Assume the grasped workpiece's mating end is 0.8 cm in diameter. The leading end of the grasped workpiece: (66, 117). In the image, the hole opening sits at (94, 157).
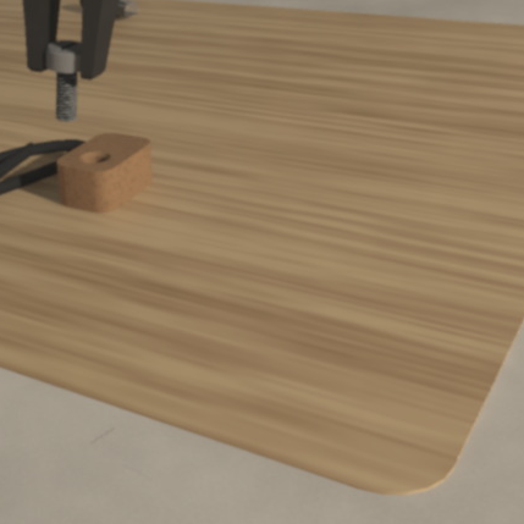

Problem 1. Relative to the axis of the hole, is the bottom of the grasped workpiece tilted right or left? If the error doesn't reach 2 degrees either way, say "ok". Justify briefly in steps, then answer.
Bottom at (66, 117)
20 mm back along its center line: (67, 66)
If it were straight, that would be at (61, 64)
The difference has a component of 5.4 px right
At about 2.79 px/mm, that's 5.4 / 2.79 = 1.9 mm
Its top leans asin(1.9 / 20) = 5° that way, so its bottom points left
=> Left
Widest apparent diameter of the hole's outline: 24 px
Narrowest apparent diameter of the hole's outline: 9 px
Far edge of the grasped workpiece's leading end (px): (66, 113)
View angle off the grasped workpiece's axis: 67 degrees
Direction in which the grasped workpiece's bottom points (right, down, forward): [-0.03, 0.85, 0.52]
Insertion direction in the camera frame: [0.07, 0.89, 0.46]
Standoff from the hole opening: 16.4 mm
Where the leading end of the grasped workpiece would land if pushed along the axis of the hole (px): (70, 159)
